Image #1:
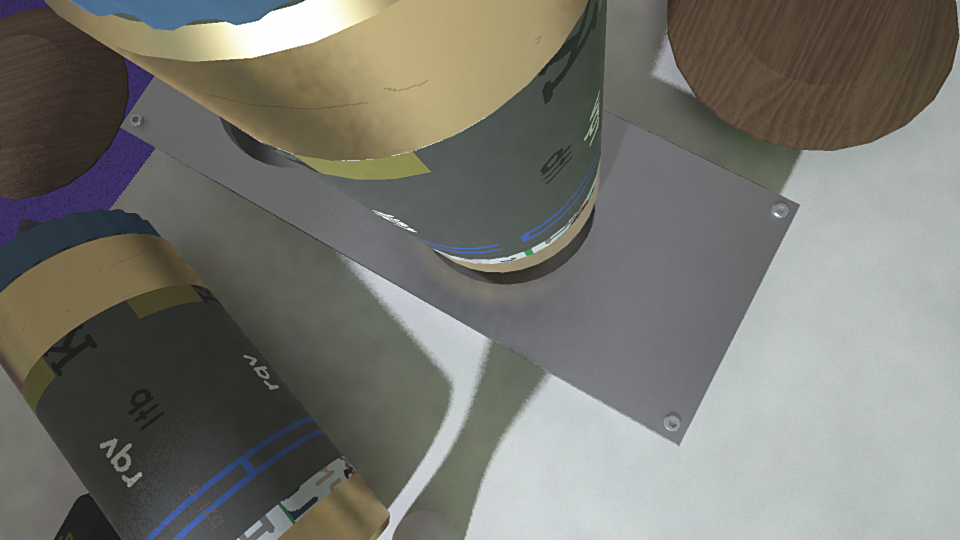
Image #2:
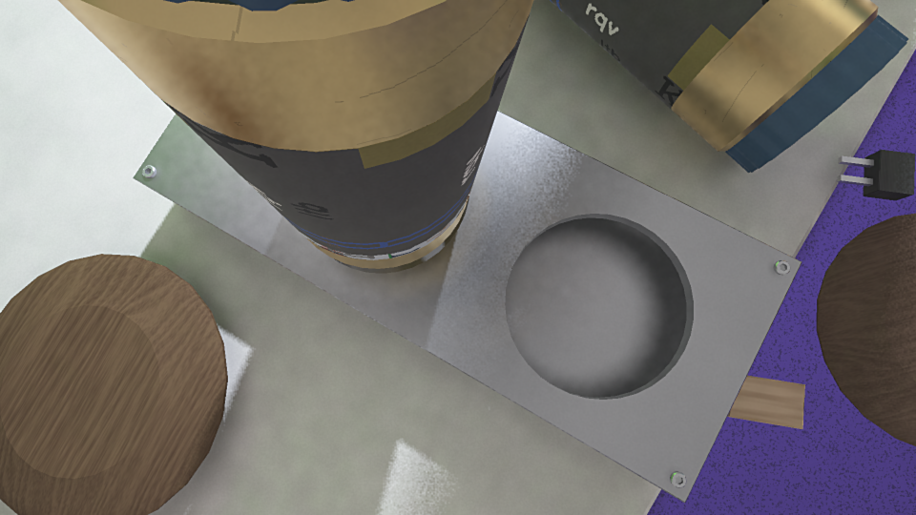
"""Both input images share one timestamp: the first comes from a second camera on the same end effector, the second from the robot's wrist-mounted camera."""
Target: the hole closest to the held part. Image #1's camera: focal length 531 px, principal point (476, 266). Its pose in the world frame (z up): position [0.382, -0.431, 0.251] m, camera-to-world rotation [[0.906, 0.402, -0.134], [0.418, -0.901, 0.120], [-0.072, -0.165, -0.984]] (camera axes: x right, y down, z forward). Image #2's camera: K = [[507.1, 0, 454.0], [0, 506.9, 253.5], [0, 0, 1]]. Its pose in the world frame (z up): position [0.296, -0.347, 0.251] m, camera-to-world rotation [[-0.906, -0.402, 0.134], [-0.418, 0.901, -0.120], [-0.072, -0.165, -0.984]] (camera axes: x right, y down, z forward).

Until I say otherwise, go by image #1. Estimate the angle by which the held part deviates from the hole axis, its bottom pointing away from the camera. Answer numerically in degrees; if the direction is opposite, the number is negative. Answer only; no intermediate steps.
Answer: 0
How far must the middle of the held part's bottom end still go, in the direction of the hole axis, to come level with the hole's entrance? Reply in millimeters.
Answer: 13.2 mm
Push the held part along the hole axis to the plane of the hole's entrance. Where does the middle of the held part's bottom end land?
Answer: (501, 190)
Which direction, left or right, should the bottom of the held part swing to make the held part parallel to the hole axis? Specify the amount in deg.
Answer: left, 8°
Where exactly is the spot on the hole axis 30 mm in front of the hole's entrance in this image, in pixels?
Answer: (503, 163)
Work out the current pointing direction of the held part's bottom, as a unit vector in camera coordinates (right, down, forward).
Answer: [0.21, 0.15, 0.97]
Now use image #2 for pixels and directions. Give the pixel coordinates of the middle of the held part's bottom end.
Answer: (378, 179)
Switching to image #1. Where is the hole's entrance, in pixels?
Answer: (505, 193)
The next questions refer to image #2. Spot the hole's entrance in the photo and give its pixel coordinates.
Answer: (383, 187)
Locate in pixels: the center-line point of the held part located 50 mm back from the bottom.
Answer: (363, 116)
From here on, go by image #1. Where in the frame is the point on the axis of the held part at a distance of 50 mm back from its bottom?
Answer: (466, 113)
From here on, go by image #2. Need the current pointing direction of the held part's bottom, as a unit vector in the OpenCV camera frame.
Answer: [-0.07, 0.18, 0.98]
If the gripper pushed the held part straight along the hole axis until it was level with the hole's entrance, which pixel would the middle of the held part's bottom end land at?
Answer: (386, 190)
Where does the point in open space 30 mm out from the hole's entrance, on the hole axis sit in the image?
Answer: (363, 159)
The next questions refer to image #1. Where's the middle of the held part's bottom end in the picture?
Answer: (500, 177)
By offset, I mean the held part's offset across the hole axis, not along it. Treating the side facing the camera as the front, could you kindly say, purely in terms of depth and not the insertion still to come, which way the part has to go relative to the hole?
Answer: Toward the front
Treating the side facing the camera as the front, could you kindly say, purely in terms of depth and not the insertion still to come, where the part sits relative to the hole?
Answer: Behind it
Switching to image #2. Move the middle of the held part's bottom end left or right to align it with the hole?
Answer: left
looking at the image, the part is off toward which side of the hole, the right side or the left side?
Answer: the right side
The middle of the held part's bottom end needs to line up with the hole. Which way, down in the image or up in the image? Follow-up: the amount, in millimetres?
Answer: up, 1.3 mm
